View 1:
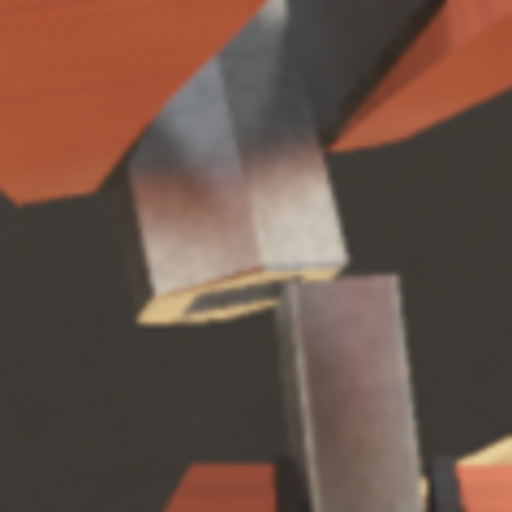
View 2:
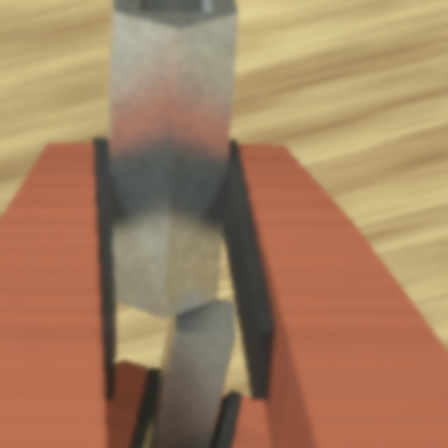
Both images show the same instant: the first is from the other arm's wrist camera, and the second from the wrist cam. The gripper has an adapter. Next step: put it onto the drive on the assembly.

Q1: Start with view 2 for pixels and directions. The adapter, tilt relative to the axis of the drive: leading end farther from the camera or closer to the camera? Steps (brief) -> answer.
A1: If it were straight, the adapter would be seen about 54° from end-on
It's seen about 52° from end-on
Its tail end leans 54 - 52 = 2° closer to the camera, so its leading end points farther from the camera
Final answer: Farther

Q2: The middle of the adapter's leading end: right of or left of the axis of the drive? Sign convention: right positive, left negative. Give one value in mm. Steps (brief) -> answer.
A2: Leading end at (159, 279), drive at (204, 315)
Gap along the axis ≈ 0.9 mm
Pushed straight on, it lands at (158, 286)
Its miss has a component of 51.9 px left
Scale that way ≈ 9.56 px/mm
Offset = 51.9 / 9.56 = 5.4 mm
Final answer: -5.4

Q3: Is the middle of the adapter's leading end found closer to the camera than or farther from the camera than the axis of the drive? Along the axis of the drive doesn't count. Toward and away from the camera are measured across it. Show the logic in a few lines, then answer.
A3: View 2: leading end at (159, 279), drive at (204, 315)
View 1: leading end at (242, 296), drive at (334, 291)
Let g be the gap along the axis, d the offset away from view 2's camera, and s the offset to the right in view 2
s ≈ -5.4 mm
In view 2 it looks 2.4 mm out along the axis: 0.8 g + 0.6 d + 0.01 s = 2.4
In view 1 it looks 0.3 mm out along the axis: 0.98 g - 0.22 d - 0.01 s = 0.3
Solving: g = 0.9 mm, d = 2.9 mm
Final answer: Farther

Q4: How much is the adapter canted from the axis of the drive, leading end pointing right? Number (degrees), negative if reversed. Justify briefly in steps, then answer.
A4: Leading end at (159, 279)
30 mm back along its center line: (172, 30)
If it were straight, that would be at (210, 30)
The difference has a component of 37.3 px left
At about 10.3 px/mm, that's 37.3 / 10.3 = 3.6 mm
Its tail end leans asin(3.6 / 30) = 7° that way, so its leading end points right
Final answer: +7
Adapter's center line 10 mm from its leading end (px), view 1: (206, 138)
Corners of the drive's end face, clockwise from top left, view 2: (174, 292), (233, 301), (236, 340), (175, 330)
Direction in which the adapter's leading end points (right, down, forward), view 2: [-0.02, 0.91, 0.42]
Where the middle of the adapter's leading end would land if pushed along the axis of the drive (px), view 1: (243, 310)

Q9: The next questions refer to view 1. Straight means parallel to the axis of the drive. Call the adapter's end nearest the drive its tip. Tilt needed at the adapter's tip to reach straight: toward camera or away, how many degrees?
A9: Toward, 3°

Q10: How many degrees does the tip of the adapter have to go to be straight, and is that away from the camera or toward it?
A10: 3°, toward the camera
